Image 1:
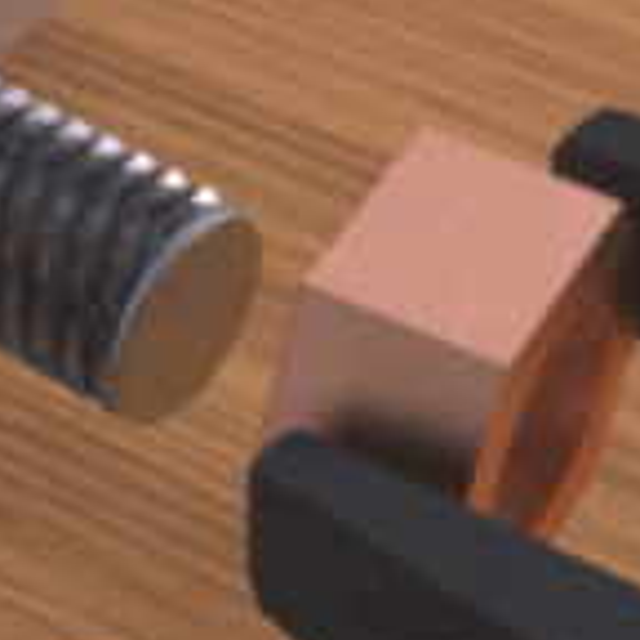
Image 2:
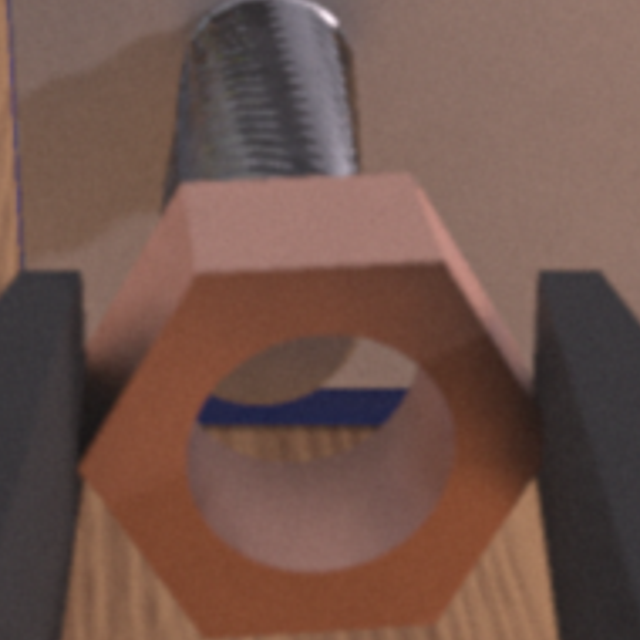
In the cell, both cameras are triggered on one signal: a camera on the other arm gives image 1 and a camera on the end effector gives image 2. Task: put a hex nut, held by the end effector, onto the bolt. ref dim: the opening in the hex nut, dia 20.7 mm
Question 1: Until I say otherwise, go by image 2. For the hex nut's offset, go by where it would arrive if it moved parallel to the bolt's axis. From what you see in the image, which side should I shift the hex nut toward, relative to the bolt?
The left
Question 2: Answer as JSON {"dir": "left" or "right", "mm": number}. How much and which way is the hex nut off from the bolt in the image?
{"dir": "right", "mm": 3}
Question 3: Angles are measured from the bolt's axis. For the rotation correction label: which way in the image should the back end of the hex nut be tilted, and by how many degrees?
Left, 7°
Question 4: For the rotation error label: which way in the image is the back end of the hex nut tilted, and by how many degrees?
Right, 7°
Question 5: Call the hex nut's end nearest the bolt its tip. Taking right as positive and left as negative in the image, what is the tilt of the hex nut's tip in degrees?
-7°
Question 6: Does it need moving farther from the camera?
Yes.
